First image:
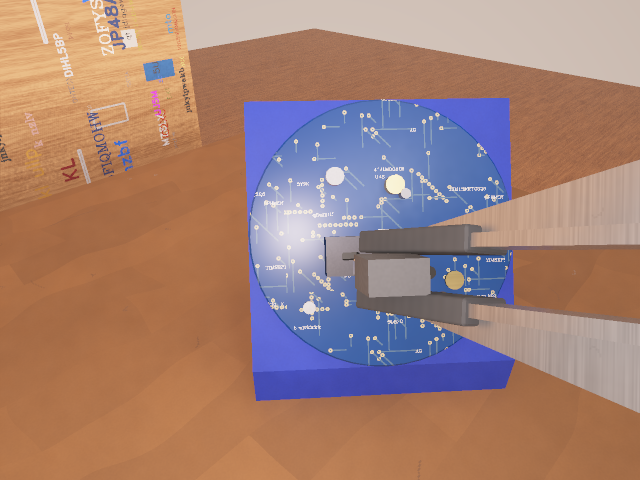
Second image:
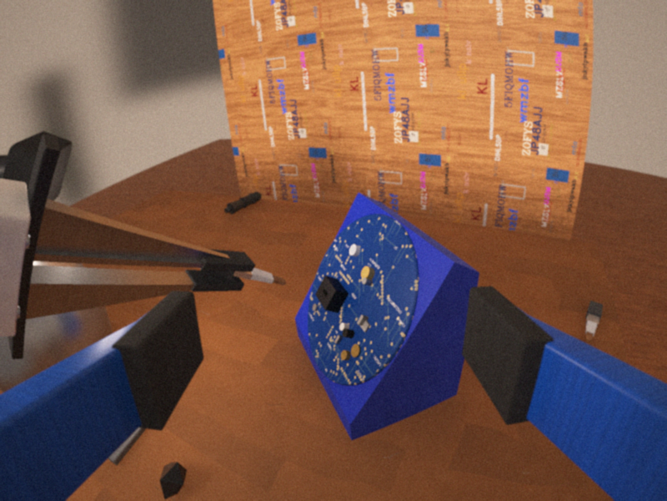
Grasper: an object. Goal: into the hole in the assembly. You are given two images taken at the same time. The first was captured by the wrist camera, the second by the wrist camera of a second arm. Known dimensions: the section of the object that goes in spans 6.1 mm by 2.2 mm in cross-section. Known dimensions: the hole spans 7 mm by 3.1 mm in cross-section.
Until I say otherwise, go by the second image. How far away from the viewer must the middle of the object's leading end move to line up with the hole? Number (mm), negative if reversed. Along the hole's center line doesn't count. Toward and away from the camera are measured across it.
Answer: 0.0

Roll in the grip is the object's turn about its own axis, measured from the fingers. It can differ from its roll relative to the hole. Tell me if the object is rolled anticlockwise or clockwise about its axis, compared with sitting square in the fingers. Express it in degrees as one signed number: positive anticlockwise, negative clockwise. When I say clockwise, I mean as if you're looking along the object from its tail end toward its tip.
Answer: 5
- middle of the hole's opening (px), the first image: (351, 256)
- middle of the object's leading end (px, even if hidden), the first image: (362, 261)
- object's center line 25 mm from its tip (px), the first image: (375, 267)
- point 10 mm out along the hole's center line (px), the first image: (354, 257)
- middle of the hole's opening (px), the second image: (325, 292)
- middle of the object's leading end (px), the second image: (284, 282)
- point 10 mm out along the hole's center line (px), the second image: (312, 289)
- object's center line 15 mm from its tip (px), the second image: (263, 276)
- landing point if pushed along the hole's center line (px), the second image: (325, 292)
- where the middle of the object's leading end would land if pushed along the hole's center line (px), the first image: (351, 256)
